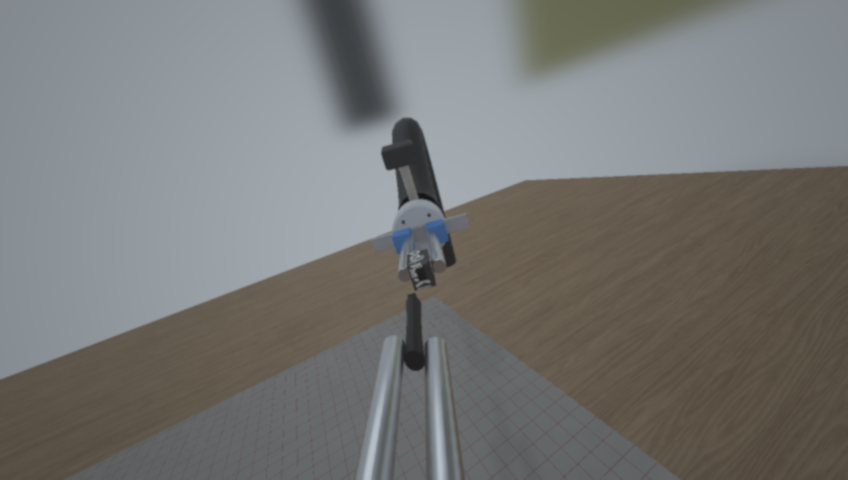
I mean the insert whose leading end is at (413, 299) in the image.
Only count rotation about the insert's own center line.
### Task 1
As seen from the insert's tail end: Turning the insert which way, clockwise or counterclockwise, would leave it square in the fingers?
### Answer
clockwise

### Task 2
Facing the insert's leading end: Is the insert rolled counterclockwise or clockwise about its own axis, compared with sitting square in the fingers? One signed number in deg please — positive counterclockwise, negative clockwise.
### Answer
-18
